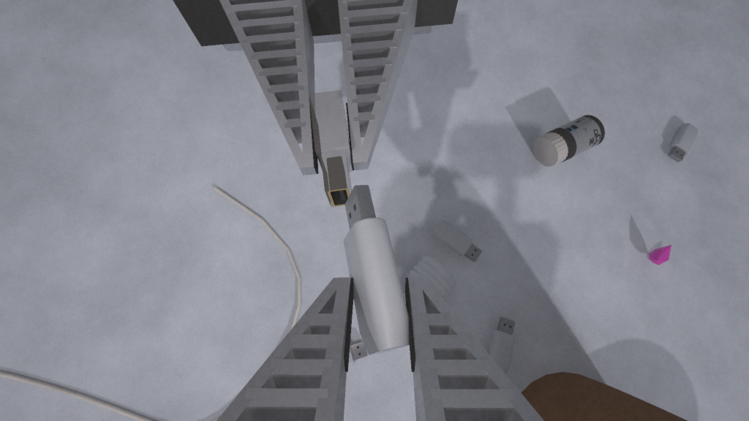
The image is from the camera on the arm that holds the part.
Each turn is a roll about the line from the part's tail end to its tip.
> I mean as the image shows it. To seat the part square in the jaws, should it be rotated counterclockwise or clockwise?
Counterclockwise

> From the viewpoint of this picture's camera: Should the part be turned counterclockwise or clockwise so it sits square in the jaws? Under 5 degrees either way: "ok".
Counterclockwise

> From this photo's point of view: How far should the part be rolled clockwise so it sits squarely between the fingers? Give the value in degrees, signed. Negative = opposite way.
-19

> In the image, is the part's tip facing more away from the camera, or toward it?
Away
